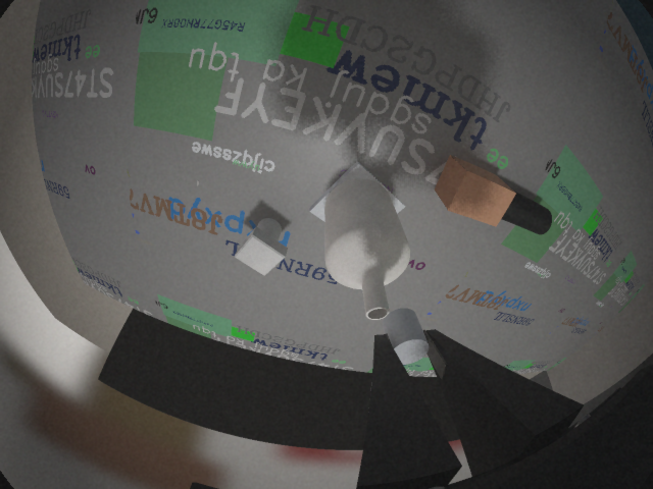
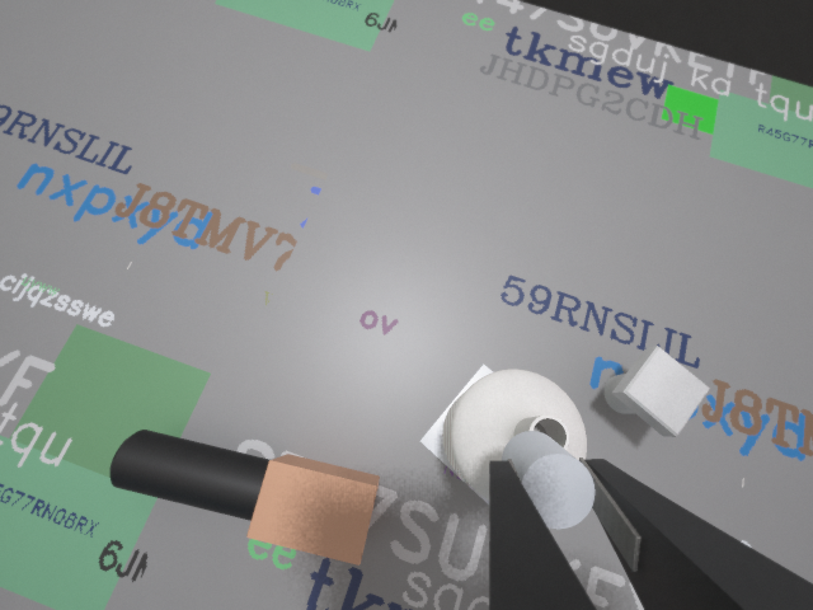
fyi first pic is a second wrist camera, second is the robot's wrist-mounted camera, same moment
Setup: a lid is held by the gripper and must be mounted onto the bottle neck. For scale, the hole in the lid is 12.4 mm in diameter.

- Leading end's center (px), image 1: [399, 320]
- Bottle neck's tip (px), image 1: [377, 314]
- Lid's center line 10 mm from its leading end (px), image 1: [404, 337]
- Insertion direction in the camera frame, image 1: [-0.01, -0.67, 0.74]
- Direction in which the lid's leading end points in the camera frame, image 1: [0.00, -0.44, 0.90]
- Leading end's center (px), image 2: [531, 461]
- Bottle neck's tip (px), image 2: [549, 435]
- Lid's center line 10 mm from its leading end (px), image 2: [544, 475]
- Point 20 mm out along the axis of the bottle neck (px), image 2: [576, 435]
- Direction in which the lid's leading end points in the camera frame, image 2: [0.01, 0.05, 1.00]
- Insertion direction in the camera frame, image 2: [0.02, 0.31, 0.95]
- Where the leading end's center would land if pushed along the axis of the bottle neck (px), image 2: [523, 459]
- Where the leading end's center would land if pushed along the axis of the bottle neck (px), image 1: [396, 305]
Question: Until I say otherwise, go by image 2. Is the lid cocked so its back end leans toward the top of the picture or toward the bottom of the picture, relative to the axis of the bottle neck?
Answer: Down
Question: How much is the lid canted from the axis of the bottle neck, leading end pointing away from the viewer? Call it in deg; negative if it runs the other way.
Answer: -1.7
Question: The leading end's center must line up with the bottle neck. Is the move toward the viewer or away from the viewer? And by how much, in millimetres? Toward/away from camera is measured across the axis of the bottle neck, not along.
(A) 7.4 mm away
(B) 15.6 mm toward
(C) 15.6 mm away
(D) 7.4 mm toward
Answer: A
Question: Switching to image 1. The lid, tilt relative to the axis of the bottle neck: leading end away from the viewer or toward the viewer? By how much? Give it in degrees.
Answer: 15.3° away
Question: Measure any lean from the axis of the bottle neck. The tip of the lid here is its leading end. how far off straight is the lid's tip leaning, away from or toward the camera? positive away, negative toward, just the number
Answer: +15.3°
